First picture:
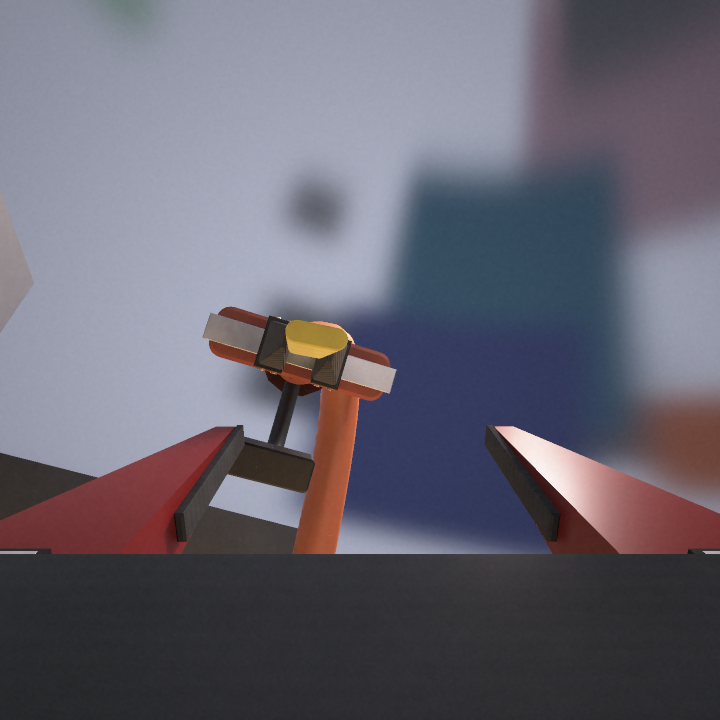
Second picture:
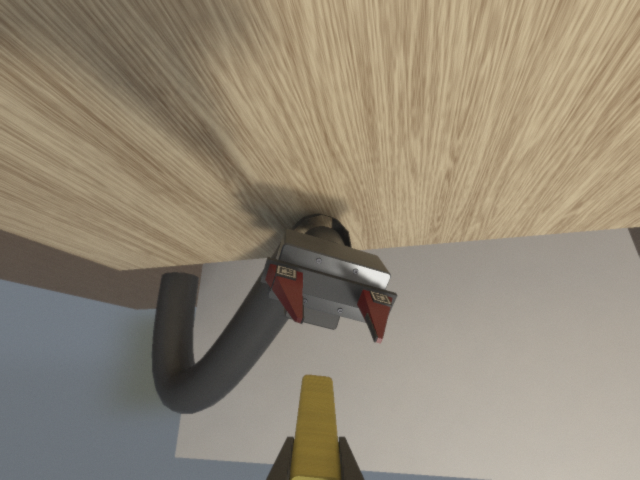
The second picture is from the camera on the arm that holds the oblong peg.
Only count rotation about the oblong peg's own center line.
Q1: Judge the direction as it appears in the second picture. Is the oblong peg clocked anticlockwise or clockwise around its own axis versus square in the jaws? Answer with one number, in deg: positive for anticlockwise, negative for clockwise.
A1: -6.0
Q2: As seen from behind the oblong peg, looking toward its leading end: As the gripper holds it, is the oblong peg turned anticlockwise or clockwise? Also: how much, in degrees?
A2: Clockwise, 6.0°
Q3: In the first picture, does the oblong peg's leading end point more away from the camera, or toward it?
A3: Toward
